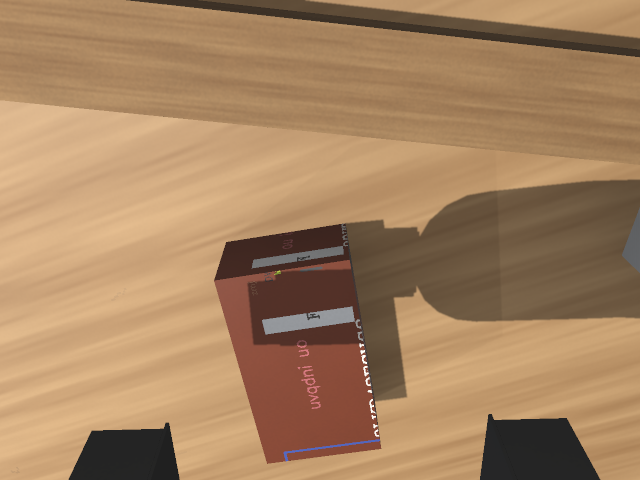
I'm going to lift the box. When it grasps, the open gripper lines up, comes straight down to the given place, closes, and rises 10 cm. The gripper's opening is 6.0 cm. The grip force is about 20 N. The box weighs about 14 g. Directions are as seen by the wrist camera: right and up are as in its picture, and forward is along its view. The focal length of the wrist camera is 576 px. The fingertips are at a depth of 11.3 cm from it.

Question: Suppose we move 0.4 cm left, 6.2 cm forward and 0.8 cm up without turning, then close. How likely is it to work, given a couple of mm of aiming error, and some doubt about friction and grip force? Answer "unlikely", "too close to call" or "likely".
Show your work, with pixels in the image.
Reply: Open fingertips: (212, 356) and (410, 351)
Their height above the table: 1.3 cm
Way in: clear.
The fingers overlap it by 1.0 cm from their tips.
Width at the pads: 3.8 cm
Once gripped, the pads press on it about 5° from head-on.
Weight: about 14 g
Center of mass: (305, 347), 0.2 cm horizontally from the middle of where it's gripped
The pads can hold that.
Answer: likely

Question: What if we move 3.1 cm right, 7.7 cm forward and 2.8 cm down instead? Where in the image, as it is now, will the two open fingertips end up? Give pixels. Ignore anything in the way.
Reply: (329, 455) and (511, 450)

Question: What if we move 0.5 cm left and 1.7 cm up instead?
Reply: (152, 371) and (459, 362)
